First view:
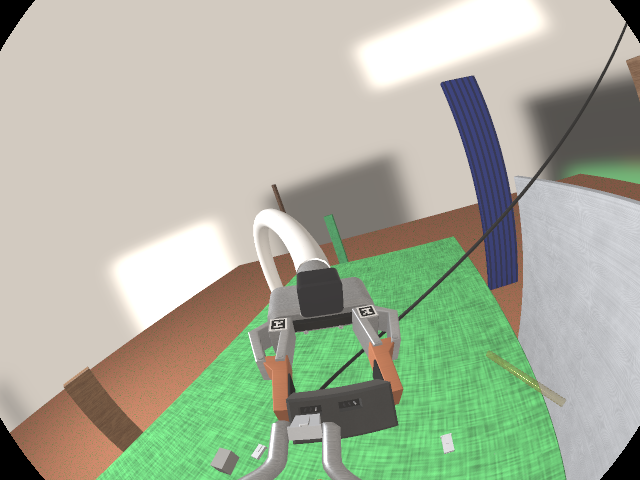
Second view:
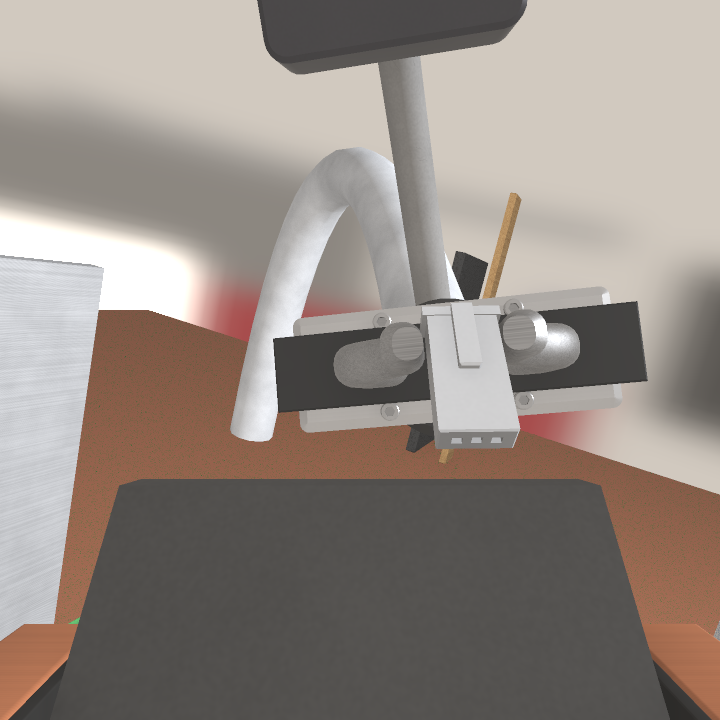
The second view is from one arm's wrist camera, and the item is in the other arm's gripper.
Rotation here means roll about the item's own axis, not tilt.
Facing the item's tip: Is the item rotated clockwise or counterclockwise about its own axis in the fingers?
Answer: Clockwise

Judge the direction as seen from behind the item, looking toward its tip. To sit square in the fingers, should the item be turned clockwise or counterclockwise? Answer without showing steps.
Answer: Clockwise

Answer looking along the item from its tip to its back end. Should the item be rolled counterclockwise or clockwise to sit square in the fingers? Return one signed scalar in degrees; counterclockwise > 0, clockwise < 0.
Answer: +7

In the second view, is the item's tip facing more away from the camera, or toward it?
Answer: Toward

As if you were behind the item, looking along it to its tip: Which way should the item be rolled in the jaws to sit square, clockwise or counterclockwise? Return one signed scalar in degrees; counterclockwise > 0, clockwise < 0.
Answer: -7
